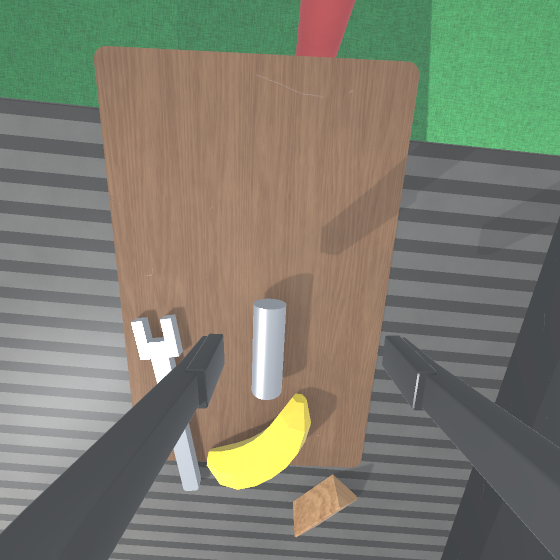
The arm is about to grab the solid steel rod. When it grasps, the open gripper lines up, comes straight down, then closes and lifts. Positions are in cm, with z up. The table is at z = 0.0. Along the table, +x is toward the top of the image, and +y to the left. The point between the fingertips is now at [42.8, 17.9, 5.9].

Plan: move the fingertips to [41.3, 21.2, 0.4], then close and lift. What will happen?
It's held firmly, and lifts cleanly.

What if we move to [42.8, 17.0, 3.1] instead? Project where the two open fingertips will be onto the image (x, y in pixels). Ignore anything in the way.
[247, 327] and [379, 328]

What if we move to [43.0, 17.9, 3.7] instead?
[231, 329] and [369, 330]

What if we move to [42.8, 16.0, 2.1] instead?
[264, 321] and [388, 322]
